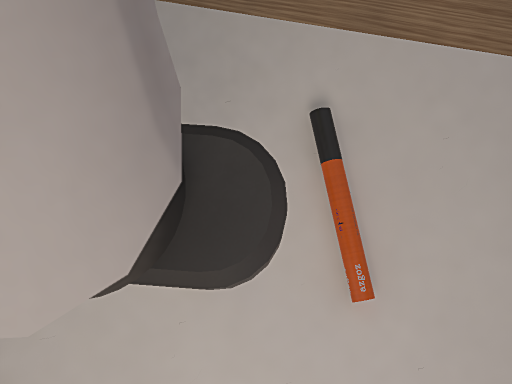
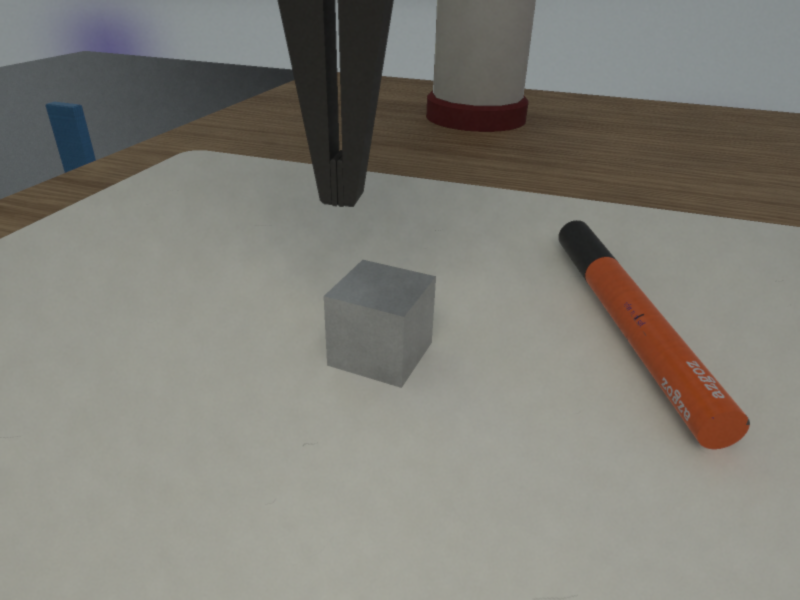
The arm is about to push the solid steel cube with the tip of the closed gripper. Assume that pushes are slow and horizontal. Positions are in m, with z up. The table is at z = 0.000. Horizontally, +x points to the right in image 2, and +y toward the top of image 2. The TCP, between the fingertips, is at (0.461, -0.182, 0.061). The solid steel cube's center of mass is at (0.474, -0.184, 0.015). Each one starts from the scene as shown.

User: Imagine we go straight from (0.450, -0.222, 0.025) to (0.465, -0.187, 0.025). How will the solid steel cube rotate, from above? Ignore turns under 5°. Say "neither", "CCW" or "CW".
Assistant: CW

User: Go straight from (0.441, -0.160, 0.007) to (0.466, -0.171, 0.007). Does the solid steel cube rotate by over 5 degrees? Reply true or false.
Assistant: true

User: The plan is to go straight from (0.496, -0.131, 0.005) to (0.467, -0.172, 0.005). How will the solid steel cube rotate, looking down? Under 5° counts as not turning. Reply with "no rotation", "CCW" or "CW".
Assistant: CCW
